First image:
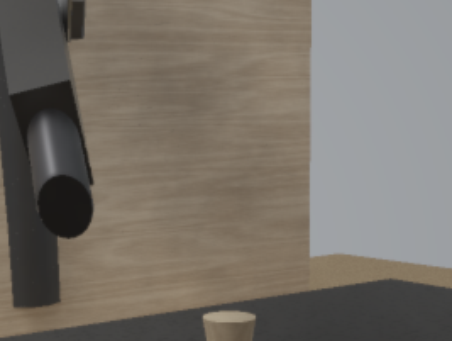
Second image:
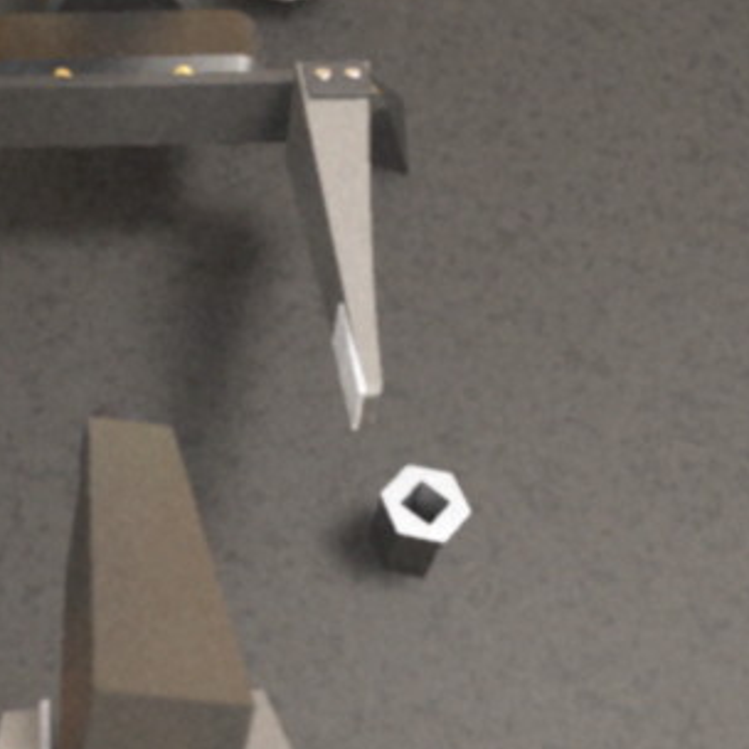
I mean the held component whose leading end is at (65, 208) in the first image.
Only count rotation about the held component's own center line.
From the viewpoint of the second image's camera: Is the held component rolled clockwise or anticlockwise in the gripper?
Clockwise
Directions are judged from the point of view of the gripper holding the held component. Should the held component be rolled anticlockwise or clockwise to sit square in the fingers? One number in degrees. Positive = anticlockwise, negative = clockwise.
13
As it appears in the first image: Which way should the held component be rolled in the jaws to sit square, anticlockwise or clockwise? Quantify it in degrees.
13° clockwise
